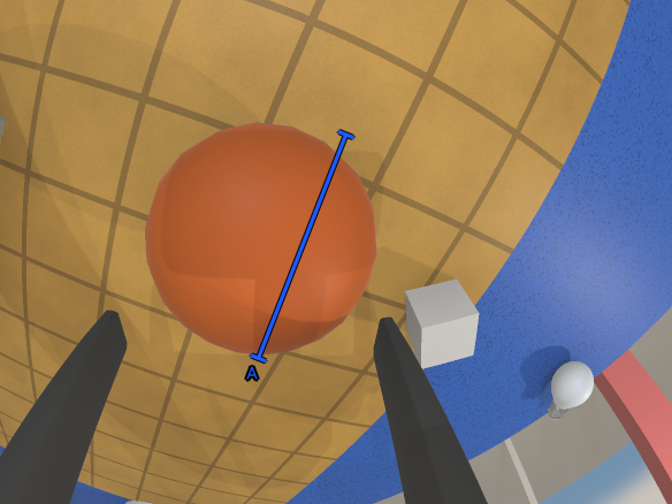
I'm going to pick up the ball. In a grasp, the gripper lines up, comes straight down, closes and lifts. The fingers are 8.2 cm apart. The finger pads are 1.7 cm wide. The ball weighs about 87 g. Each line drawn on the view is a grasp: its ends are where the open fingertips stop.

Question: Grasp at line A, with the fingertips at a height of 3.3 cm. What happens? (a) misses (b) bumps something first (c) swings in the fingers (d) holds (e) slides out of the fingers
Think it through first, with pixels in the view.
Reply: Open fingertips: [258, 358] and [346, 134]
Way in: clear.
The fingers overlap it by 3.2 cm from their tips.
Width at the pads: 6.3 cm
Once gripped, the pads press on it about 15° from head-on.
Weight: about 87 g
Center of mass: [261, 238], 1.2 cm horizontally from the middle of where it's gripped
The pads can hold that.
Answer: d
